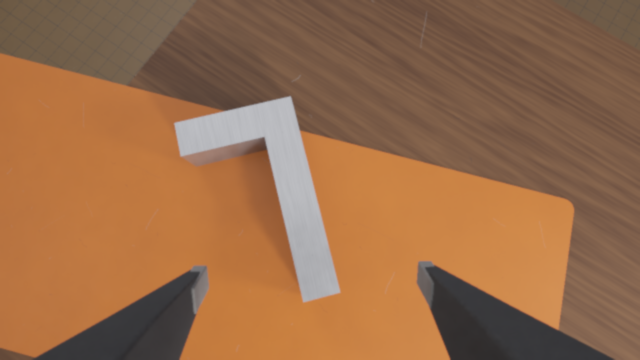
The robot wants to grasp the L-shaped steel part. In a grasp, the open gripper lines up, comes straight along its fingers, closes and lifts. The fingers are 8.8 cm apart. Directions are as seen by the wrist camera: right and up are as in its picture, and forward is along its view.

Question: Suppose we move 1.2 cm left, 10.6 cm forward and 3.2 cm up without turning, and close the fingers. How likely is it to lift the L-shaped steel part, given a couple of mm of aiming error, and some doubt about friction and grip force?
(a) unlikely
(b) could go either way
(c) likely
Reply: a
